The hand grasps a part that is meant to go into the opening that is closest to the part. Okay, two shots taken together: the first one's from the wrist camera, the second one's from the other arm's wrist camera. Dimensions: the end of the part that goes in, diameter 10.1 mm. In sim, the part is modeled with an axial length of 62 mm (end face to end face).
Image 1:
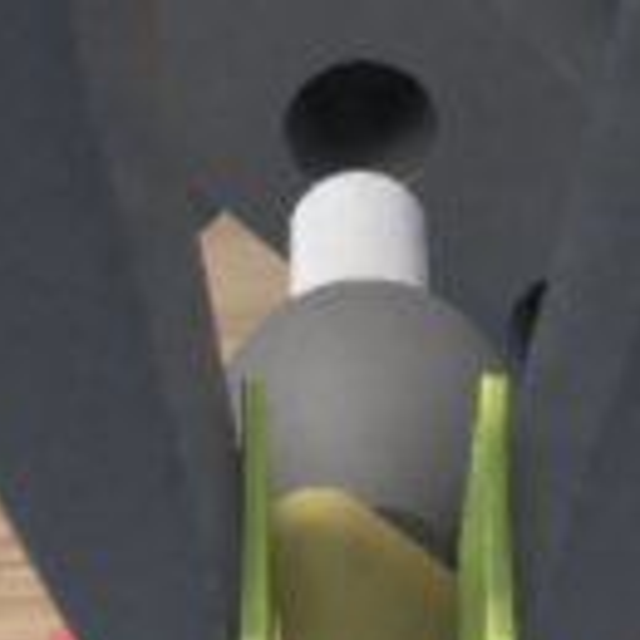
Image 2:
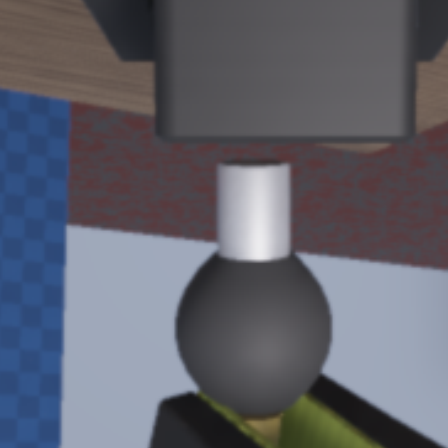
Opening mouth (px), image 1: (361, 130)
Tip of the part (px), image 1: (358, 228)
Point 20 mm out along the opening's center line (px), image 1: (365, 314)
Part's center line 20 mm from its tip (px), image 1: (363, 417)
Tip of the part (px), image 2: (253, 162)
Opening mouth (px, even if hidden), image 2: (271, 116)
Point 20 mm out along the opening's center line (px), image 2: (271, 260)
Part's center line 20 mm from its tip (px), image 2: (253, 303)
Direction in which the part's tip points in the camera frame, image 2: [0.00, -0.99, -0.14]
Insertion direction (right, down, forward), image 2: [0.00, -0.99, -0.14]
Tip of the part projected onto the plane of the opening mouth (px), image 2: (253, 115)
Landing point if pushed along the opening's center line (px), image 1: (357, 169)
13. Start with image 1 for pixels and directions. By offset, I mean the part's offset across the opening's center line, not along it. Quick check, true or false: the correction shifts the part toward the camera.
True
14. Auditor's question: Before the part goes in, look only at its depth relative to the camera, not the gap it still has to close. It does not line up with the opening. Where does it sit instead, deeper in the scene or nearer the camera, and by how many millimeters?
Deeper in the scene, 3.3 mm
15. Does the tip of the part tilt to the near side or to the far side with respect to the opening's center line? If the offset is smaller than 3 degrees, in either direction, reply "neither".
neither
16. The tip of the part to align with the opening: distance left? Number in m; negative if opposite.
-0.0003
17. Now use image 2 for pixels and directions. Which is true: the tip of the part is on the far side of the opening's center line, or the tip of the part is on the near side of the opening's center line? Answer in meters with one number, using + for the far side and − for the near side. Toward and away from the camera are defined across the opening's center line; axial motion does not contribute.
0.0022
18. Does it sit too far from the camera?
Yes.
